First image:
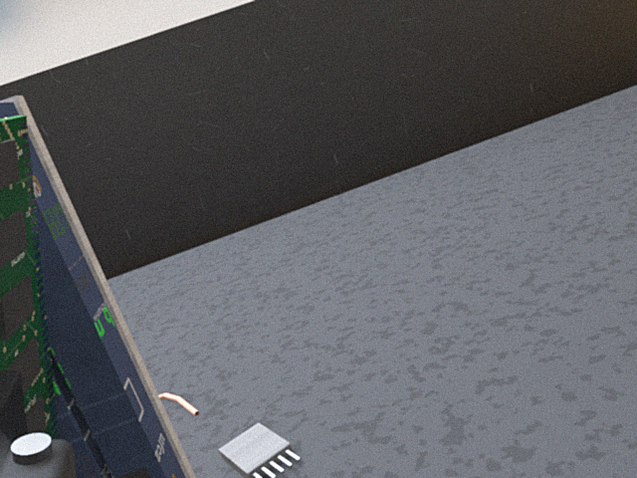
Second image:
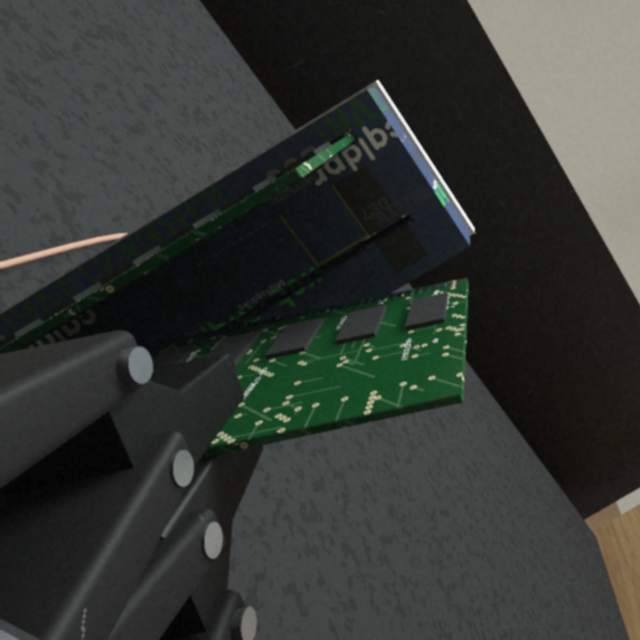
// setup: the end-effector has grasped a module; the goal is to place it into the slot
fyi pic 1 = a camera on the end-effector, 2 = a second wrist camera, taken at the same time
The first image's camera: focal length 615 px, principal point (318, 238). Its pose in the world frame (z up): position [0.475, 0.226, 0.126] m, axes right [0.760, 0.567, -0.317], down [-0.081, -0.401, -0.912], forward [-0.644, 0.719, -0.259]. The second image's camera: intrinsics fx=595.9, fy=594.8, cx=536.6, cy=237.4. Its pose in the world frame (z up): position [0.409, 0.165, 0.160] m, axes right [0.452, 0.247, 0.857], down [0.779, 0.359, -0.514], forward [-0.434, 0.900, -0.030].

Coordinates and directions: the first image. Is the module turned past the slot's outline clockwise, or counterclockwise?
clockwise

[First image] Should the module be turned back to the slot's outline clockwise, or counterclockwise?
counterclockwise

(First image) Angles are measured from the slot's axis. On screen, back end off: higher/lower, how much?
Lower, 2°

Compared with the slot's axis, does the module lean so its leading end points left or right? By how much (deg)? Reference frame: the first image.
1° right

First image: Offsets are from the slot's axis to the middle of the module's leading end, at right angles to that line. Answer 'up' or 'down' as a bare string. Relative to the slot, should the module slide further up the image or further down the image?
down

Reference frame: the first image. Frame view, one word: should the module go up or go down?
down
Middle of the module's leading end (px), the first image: (44, 322)
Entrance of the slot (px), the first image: (43, 350)
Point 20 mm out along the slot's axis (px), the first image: (12, 391)
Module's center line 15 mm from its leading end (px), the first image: (19, 351)
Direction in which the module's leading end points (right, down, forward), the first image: [-0.10, -0.27, 0.96]
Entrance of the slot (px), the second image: (241, 320)
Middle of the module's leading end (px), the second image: (273, 320)
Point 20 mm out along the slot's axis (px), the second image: (208, 359)
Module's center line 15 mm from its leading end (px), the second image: (250, 348)
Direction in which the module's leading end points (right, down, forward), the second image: [-0.10, -0.27, 0.96]
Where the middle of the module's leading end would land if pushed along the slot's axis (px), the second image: (275, 317)
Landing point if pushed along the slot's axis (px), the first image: (46, 320)

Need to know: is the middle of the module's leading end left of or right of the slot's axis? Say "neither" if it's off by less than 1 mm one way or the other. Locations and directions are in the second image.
Right

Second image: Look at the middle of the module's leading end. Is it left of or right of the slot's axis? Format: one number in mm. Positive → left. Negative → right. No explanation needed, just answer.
-8
